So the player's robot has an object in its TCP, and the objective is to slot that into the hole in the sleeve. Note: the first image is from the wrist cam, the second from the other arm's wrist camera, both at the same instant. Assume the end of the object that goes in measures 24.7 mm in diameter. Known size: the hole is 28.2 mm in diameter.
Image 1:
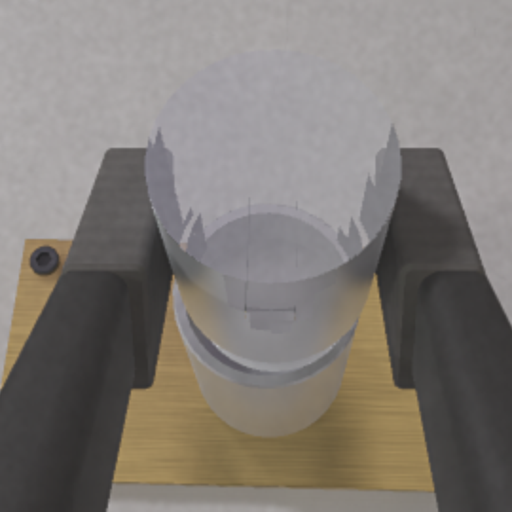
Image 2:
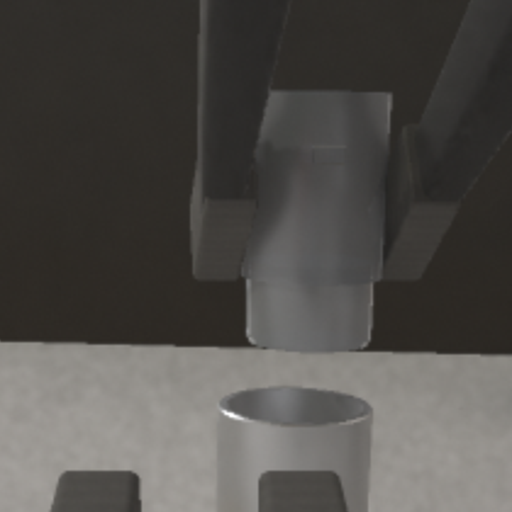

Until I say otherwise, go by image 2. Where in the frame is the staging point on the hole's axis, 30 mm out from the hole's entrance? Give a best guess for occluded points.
(300, 260)
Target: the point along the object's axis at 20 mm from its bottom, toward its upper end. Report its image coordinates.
(312, 241)
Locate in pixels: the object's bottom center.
(308, 341)
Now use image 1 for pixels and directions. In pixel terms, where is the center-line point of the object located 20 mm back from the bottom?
(274, 246)
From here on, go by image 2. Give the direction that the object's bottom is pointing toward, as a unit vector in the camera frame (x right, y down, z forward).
[-0.01, 0.97, 0.25]
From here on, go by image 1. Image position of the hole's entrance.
(267, 290)
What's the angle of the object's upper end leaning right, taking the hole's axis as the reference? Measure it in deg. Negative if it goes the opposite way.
0.0
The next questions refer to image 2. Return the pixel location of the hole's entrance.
(295, 404)
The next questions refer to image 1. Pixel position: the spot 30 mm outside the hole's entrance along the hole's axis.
(265, 227)
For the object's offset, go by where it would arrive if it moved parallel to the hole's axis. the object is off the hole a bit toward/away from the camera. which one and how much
toward, 5 mm
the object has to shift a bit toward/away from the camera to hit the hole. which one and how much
away, 5 mm
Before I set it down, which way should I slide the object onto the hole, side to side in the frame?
Left
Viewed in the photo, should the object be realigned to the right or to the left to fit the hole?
Left
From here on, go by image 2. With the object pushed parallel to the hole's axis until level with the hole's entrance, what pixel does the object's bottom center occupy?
(305, 410)
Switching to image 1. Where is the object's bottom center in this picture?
(274, 291)
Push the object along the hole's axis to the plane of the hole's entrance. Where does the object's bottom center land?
(275, 316)
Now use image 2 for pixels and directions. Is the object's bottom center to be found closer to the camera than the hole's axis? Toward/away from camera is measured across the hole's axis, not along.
yes
